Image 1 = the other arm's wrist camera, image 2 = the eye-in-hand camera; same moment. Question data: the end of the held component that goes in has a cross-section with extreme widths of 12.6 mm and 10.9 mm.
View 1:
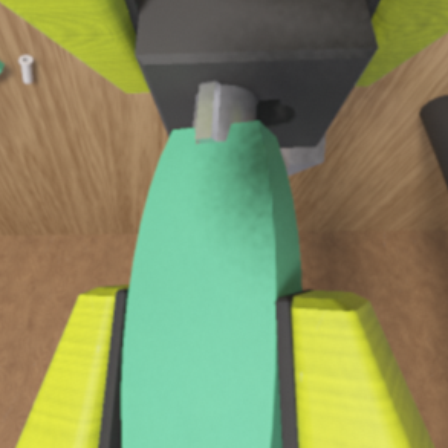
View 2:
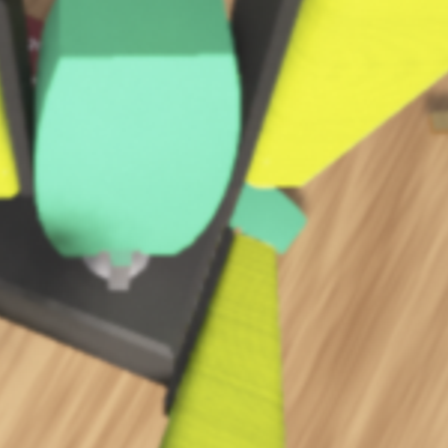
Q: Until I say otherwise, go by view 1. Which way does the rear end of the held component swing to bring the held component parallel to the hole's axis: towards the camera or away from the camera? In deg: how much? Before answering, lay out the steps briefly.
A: If it were straight, the held component would be seen about 64° from end-on
It's seen about 67° from end-on
Its rear end leans 67 - 64 = 3° away from the camera, so its tip points towards the camera
Final answer: towards, 3 degrees
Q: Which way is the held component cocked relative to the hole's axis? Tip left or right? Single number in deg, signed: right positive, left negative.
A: 5
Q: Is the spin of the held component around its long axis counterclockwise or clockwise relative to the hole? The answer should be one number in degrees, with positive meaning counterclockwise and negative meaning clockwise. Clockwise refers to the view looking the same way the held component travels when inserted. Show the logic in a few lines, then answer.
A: Across its tip, its midline runs from (201, 100) to (252, 93)
Matched to the hole, that would run from (198, 96) to (254, 98)
So it's rolled about 25° counterclockwise
Final answer: 25
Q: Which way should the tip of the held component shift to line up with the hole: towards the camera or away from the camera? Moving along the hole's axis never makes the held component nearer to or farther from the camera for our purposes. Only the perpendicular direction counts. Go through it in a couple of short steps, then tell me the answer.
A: View 1: tip at (226, 97), hole at (266, 116)
View 2: tip at (115, 246), hole at (94, 174)
Let g be the gap along the axis, d the offset away from view 1's camera, and s the offset to the right in view 1
s ≈ -7.4 mm
In view 1 it looks -4.0 mm out along the axis: 0.92 g + 0.39 d + 0.02 s = -4.0
In view 2 it looks -11.5 mm out along the axis: 0.49 g + 0.79 d + 0.38 s = -11.5
Solving: g = 0.6 mm, d = -11.4 mm
Final answer: away
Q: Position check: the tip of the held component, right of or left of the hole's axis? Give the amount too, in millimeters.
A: left, 7.4 mm
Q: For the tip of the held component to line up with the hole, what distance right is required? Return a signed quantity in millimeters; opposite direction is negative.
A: 7.4
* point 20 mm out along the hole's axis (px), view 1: (275, 220)
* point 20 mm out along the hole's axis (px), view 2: (85, 105)
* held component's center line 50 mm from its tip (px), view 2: (142, 33)
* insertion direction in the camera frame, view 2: [0.09, 0.51, 0.85]
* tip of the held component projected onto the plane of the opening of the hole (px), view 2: (115, 248)
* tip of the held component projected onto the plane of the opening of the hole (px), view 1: (226, 94)
